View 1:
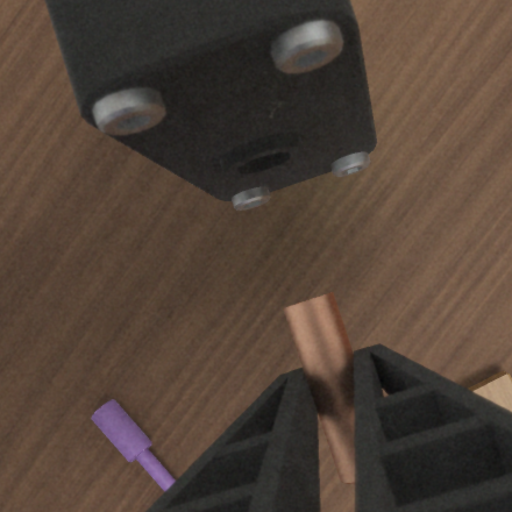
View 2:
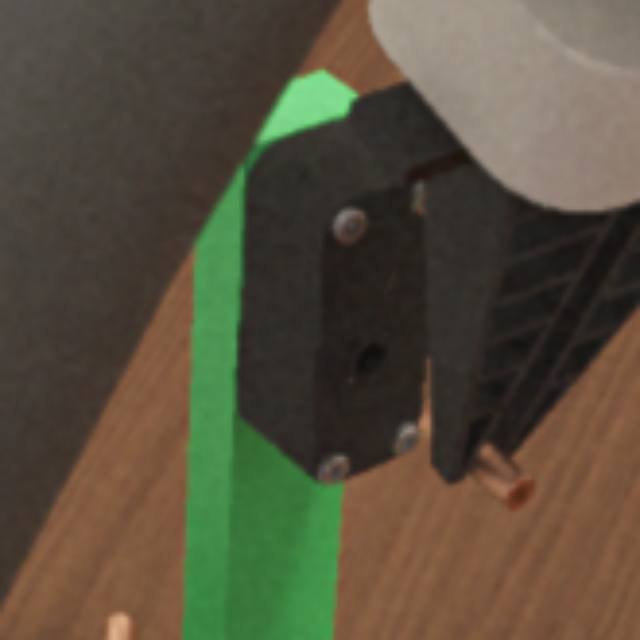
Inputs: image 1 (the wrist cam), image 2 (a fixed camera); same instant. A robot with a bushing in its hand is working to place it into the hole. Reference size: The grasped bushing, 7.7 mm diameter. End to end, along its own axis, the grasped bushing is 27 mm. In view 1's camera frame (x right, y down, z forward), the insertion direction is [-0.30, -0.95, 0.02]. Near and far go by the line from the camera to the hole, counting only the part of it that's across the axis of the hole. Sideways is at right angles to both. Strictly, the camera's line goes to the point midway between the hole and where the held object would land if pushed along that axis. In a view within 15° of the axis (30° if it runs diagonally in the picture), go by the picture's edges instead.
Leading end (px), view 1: [307, 300]
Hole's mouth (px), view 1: [264, 163]
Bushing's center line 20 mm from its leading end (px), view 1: [351, 429]
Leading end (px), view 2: [433, 418]
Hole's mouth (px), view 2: [372, 358]
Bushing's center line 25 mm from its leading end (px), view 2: [515, 489]
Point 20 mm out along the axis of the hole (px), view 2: [434, 408]
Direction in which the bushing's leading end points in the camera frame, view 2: [-0.56, -0.56, 0.61]
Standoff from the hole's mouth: 20.4 mm
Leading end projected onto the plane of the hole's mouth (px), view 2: [370, 368]
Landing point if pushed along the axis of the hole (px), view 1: [265, 166]

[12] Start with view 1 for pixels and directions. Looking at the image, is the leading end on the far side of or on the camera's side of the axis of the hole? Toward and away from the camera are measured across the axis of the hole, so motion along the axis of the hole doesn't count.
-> Far side

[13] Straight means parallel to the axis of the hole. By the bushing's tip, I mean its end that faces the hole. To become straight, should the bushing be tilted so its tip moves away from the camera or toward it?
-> It should be tilted so its tip moves away from the camera.

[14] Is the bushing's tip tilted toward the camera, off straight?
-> Yes.

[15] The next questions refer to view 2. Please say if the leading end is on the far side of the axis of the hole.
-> Yes

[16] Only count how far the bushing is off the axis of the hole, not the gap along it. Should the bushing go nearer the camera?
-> Yes
